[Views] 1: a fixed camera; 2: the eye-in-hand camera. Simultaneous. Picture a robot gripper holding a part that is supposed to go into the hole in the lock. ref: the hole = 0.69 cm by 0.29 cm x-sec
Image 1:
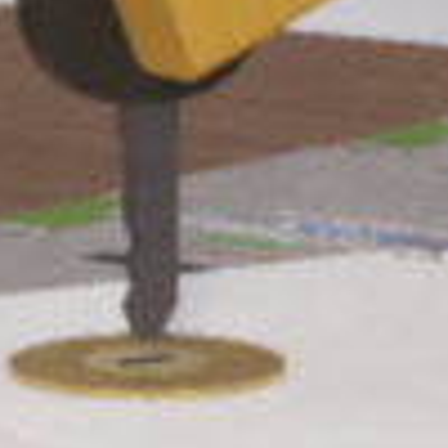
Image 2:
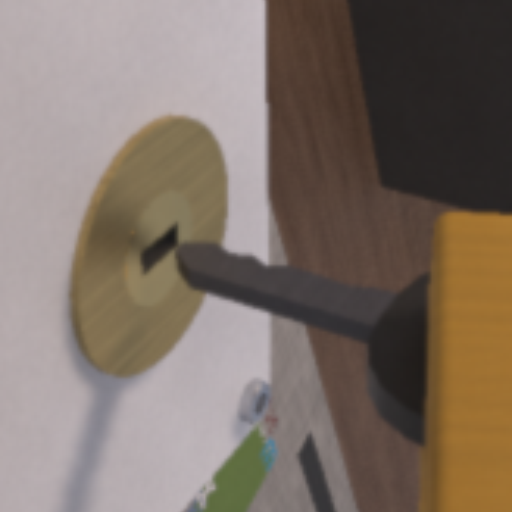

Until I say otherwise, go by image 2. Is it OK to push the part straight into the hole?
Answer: Yes. It's lined up and straight, so push it straight in.
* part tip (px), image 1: (145, 335)
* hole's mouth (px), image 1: (145, 360)
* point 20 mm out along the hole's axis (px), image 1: (145, 161)
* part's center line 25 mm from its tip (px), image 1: (146, 85)
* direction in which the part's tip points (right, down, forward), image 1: [0.02, 0.97, 0.22]
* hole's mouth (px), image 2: (159, 248)
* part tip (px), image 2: (180, 255)
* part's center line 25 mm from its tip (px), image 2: (403, 323)
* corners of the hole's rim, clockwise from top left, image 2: (139, 253), (177, 221), (178, 244), (141, 277)
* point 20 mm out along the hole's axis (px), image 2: (333, 302)
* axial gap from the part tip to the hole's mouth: 3 mm
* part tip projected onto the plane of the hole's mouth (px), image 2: (159, 248)
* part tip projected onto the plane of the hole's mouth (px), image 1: (145, 360)
